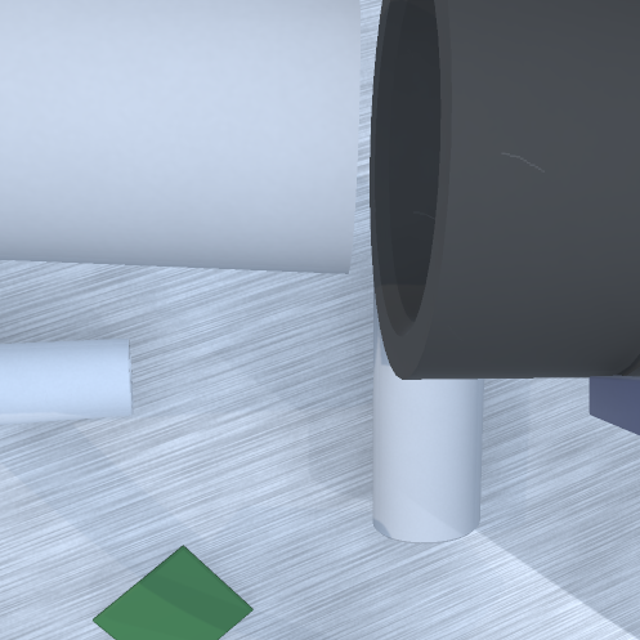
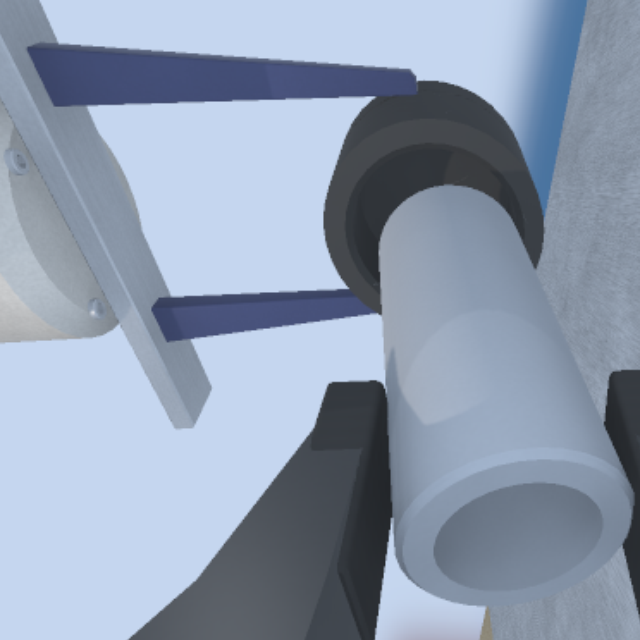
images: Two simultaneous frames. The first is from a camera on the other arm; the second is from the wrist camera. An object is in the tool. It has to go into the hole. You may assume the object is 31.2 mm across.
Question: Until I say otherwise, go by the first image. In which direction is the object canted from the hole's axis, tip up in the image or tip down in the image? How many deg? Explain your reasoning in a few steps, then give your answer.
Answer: Tip at (351, 127)
30 mm back along its center line: (35, 101)
If it were straight, that would be at (30, 103)
The difference has a component of 2.1 px up in the image
At about 10.57 px/mm, that's 2.1 / 10.57 = 0.2 mm
Its tail end leans asin(0.2 / 30) = 0° that way
=> 0 degrees
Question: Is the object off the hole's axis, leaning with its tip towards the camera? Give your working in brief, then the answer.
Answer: Tip at (351, 127)
30 mm back along its center line: (35, 101)
If it were straight, that would be at (30, 103)
The difference has a component of 3.9 px away from the camera
At about 1.63 px/mm, that's 3.9 / 1.63 = 2.4 mm
Its tail end leans asin(2.4 / 30) = 5° that way, so its tip points towards the camera
=> yes
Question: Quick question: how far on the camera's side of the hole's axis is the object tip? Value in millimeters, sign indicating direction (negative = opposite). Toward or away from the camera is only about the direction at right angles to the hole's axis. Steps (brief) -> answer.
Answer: The first image: tip at (351, 127), hole at (402, 149)
The second image: tip at (451, 256), hole at (436, 237)
Let g be the gap along the axis, d the offset away from the first image's camera, and s the offset downward in the first image
s ≈ -1.9 mm
In the first image it looks 5.3 mm out along the axis: 0.99 g + 0.16 d = 5.3
In the second image it looks 3.0 mm across the axis (right is positive): 0.99 d + 0.13 s = 3.0
Solving: g = 4.8 mm, d = 3.3 mm
=> -3.3
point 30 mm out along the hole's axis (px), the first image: (84, 127)
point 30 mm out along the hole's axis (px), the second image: (439, 304)
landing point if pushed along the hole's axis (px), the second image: (450, 247)
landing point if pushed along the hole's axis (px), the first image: (397, 131)
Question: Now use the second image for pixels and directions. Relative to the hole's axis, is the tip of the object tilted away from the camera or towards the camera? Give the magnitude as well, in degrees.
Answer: 1 degree towards
